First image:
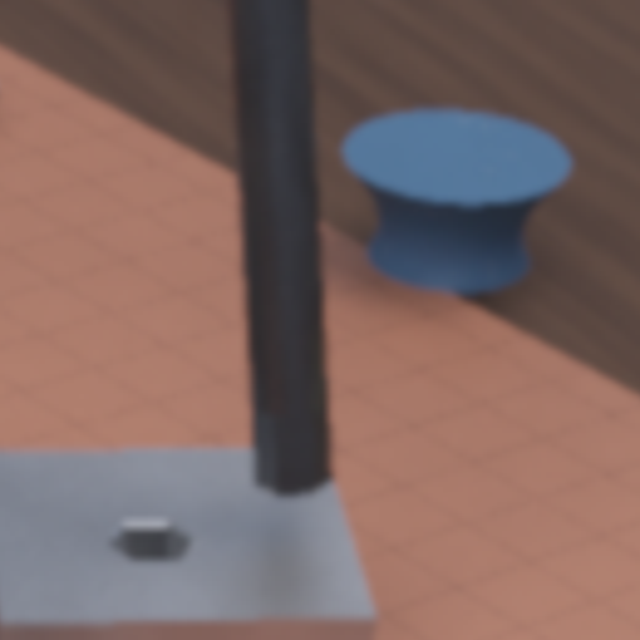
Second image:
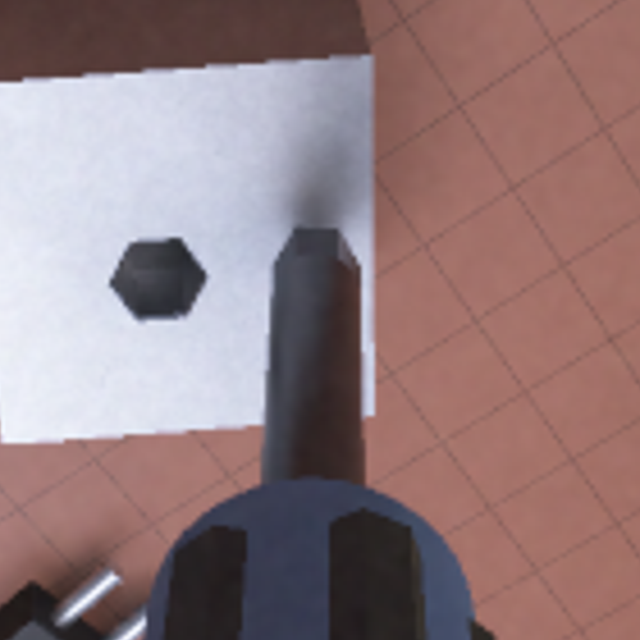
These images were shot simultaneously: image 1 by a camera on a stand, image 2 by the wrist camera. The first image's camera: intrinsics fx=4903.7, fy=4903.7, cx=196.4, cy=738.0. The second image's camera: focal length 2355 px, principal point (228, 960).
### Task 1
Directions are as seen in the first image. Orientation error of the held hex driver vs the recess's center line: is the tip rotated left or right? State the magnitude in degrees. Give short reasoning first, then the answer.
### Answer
Tip at (294, 486)
50 mm back along its center line: (271, 56)
If it were straight, that would be at (321, 76)
The difference has a component of 50.6 px left
At about 9.17 px/mm, that's 50.6 / 9.17 = 5.5 mm
Its rear end leans asin(5.5 / 50) = 6° that way, so its tip points right
So: Right, 6°
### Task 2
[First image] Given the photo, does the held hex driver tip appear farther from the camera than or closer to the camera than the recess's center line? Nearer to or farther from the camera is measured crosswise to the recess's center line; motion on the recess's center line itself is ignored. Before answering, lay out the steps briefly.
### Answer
The first image: tip at (294, 486), recess at (151, 540)
The second image: tip at (316, 263), recess at (158, 280)
Let g be the gap along the axis, d the offset away from the first image's camera, and s the offset to the right in the first image
s ≈ 15.8 mm
In the first image it looks 7.0 mm out along the axis: 0.88 g + 0.47 d - 0.01 s = 7.0
In the second image it looks -0.5 mm out along the axis: 0.47 g - 0.87 d + 0.14 s = -0.5
Solving: g = 5.0 mm, d = 5.8 mm
So: Farther
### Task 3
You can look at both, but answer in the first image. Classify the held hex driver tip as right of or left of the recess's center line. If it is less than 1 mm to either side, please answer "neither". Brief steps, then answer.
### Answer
Tip at (294, 486), recess at (151, 540)
Gap along the axis ≈ 5.0 mm
Pushed straight in, it lands at (291, 525)
Its miss has a component of 139.1 px right
Scale that way ≈ 8.81 px/mm
Offset = 139.1 / 8.81 = 15.8 mm
So: Right
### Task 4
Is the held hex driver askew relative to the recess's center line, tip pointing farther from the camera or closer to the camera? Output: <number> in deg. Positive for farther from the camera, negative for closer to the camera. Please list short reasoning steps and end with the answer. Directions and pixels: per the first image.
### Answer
If it were straight, the held hex driver would be seen about 63° from end-on
It's seen about 70° from end-on
Its rear end leans 70 - 63 = 7° farther from the camera, so its tip points closer to the camera
So: -7
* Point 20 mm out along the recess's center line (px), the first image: (159, 381)
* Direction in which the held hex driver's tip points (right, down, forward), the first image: [0.06, 0.92, 0.38]
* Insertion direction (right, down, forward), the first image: [-0.05, 0.86, 0.51]
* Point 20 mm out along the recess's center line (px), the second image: (166, 377)
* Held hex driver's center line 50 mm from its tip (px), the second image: (312, 461)
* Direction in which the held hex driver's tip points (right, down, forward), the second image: [0.04, -0.59, 0.81]
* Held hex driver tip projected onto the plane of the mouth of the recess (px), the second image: (312, 240)
